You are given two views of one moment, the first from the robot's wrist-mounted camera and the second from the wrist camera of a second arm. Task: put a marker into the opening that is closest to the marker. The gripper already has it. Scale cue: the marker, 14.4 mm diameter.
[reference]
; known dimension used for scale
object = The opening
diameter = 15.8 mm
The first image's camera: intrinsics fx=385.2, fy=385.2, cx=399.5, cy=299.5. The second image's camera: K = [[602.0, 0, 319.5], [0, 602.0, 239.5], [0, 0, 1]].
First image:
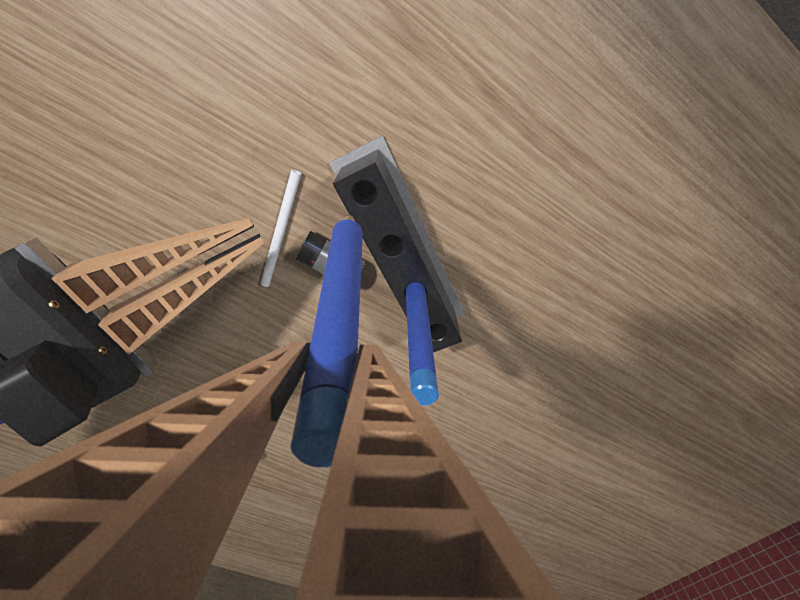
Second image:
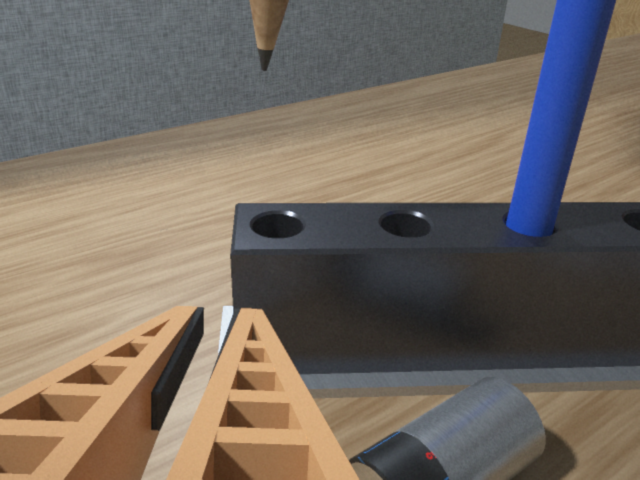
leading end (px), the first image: [349, 215]
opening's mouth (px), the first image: [364, 193]
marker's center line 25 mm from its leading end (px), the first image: [347, 235]
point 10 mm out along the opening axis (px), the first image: [363, 198]
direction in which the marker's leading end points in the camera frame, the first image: [-0.06, -0.57, 0.82]
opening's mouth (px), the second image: [277, 223]
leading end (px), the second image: [264, 70]
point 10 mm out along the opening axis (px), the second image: [277, 195]
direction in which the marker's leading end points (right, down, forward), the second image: [-0.11, 0.86, 0.50]
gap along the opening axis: 48.4 mm
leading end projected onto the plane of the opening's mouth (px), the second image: [266, 228]
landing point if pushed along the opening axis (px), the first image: [357, 190]

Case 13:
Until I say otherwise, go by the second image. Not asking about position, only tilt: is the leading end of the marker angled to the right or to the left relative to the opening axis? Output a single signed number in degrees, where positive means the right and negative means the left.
-5

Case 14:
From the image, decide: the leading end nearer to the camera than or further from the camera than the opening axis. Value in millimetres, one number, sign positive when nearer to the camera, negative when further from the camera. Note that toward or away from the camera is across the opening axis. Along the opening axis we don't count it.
+2.9

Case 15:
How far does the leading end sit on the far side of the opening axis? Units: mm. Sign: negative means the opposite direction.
-2.9
